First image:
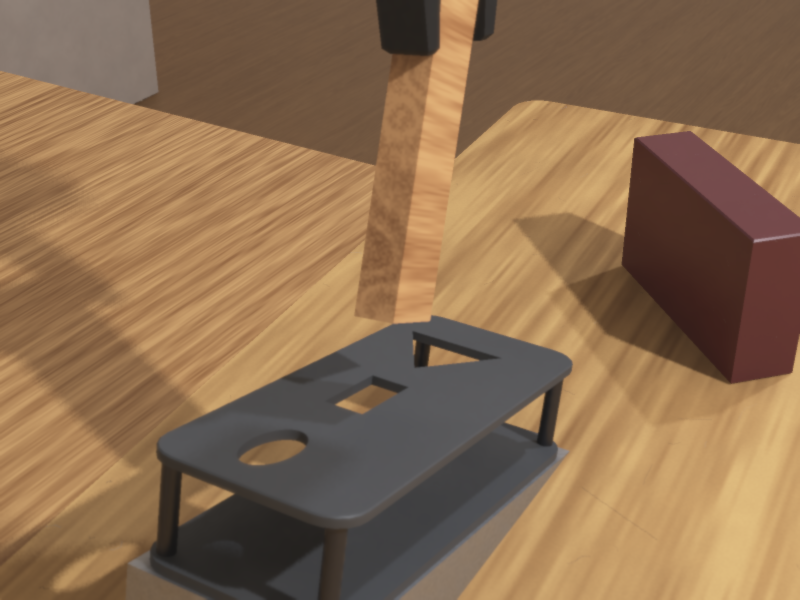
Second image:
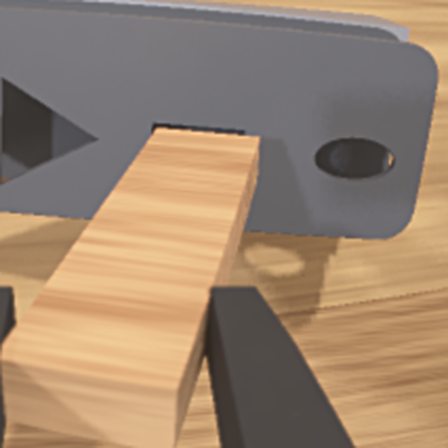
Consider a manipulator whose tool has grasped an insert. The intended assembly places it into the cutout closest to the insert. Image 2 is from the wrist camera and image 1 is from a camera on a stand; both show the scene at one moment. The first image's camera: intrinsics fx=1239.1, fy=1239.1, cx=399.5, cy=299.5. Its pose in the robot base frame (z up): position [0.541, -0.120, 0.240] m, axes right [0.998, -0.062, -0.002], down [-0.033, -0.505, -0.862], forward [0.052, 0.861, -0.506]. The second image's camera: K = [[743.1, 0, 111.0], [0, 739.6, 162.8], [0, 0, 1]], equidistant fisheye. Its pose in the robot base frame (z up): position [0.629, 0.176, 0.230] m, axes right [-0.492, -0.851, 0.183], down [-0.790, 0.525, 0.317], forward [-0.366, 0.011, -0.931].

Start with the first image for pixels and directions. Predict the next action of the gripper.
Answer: Tilt the insert's tail end 14 degrees to the near side, pivoting on its tip. Roll it 4 degrees clockwise, as seen from its tail end. Move the insert 4.3 mm left and 2.9 mm to the far side. Then push it straight in.
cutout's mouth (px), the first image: x=367, y=394
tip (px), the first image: x=393, y=318
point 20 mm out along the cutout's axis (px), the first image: x=375, y=324
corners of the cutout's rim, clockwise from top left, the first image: x=324, y=401, x=372, y=375, x=408, y=387, x=362, y=414
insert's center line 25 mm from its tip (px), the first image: x=407, y=224
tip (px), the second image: x=207, y=154
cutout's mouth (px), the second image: x=196, y=147
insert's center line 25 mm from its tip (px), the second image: x=186, y=198
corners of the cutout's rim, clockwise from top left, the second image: x=152, y=122, x=245, y=130, x=240, y=171, x=148, y=164
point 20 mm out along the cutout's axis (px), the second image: x=201, y=170
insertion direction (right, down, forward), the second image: [0.05, -0.31, 0.95]
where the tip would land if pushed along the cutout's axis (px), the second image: x=200, y=128
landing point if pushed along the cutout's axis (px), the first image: x=383, y=400

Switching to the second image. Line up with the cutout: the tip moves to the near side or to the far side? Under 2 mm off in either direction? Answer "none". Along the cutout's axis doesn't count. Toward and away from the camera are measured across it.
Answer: far side

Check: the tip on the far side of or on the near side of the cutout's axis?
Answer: near side

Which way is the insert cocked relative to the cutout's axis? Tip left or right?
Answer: right
